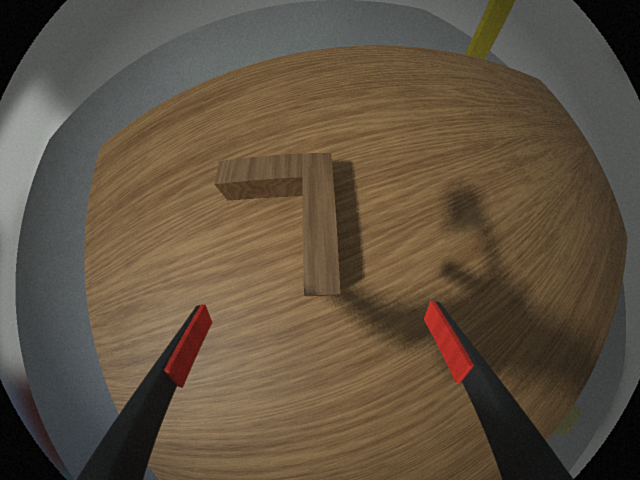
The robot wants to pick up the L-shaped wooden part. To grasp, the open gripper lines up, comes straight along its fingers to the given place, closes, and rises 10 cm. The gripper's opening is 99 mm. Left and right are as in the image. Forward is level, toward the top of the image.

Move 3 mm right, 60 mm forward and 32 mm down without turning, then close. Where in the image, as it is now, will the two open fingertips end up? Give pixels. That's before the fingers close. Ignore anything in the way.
(245, 216) and (398, 214)

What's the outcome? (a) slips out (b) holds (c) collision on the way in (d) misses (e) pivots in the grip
d

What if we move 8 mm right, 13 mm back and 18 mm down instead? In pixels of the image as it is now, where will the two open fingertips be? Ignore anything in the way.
(239, 337) and (425, 330)

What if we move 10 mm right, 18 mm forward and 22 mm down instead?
(245, 280) and (422, 276)
